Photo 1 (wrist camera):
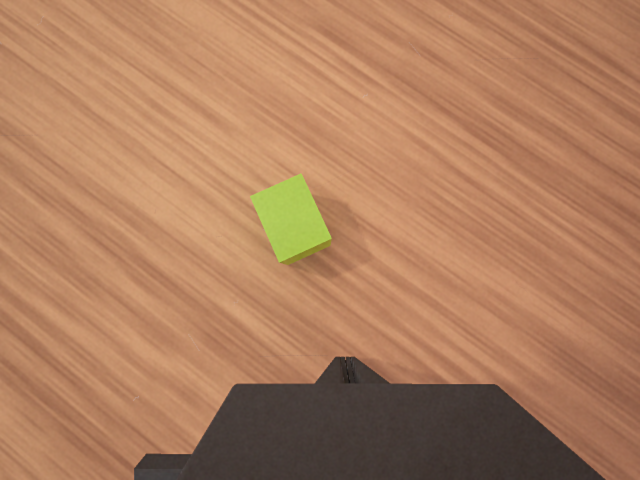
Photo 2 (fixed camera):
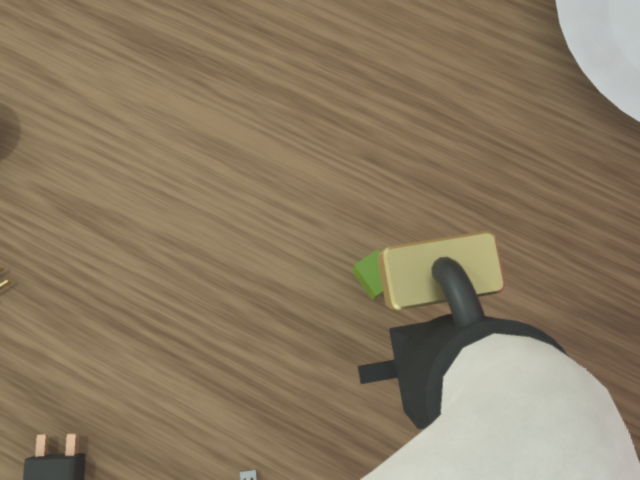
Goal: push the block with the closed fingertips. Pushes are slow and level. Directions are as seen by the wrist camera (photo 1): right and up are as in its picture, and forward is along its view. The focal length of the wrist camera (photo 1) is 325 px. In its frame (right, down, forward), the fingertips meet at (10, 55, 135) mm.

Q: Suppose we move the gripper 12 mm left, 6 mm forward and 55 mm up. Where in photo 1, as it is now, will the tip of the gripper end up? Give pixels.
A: (315, 241)

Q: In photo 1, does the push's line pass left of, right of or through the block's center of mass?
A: Right of it

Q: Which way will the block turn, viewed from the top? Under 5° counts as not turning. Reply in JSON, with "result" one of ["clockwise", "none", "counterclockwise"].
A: {"result": "counterclockwise"}
